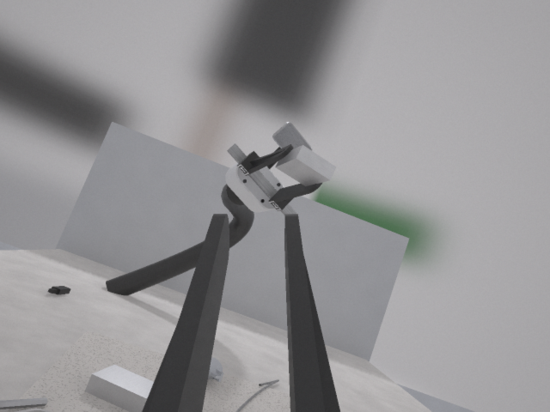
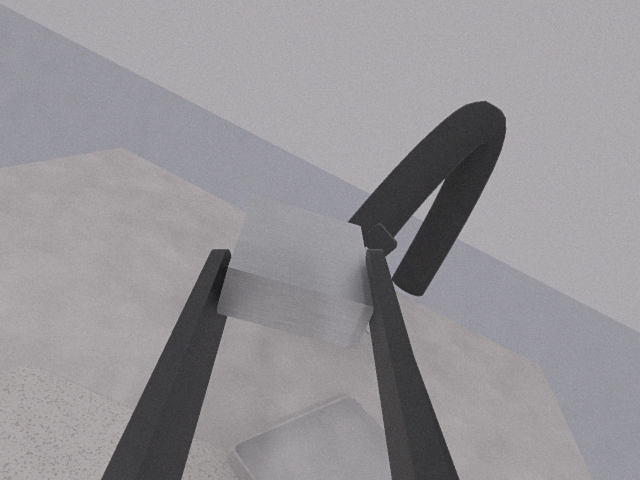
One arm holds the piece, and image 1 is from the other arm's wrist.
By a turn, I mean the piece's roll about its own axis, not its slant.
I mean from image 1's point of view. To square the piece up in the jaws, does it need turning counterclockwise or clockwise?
clockwise
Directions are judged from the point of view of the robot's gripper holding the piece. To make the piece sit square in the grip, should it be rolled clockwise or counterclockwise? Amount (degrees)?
counterclockwise, 17.9°
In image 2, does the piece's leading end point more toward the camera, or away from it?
away
